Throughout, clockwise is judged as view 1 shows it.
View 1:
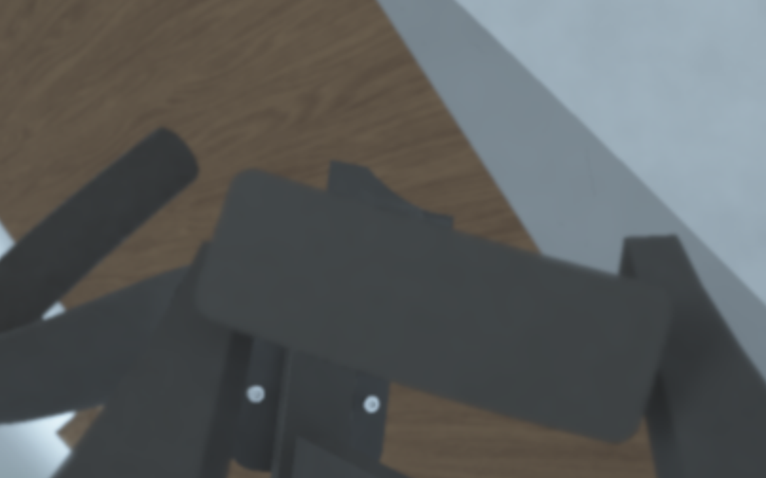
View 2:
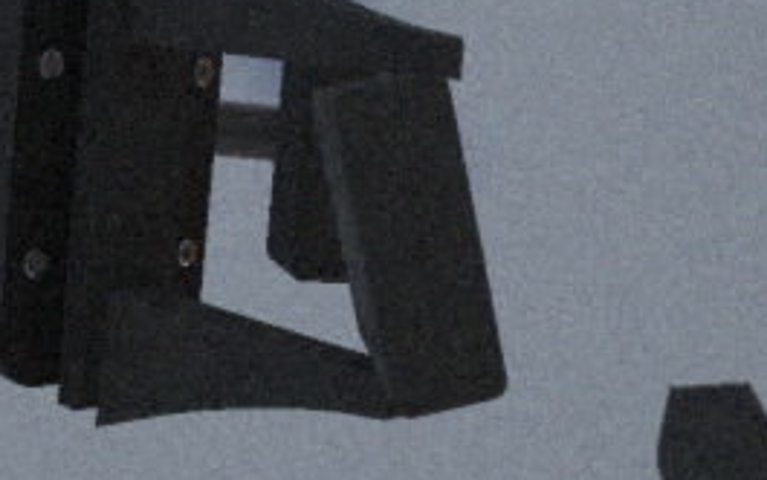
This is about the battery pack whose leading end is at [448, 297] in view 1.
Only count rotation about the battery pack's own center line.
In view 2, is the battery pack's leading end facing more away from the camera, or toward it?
toward
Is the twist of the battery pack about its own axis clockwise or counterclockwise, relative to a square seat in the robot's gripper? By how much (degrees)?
17.3 degrees clockwise
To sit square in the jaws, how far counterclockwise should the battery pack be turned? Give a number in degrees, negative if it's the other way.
17.3
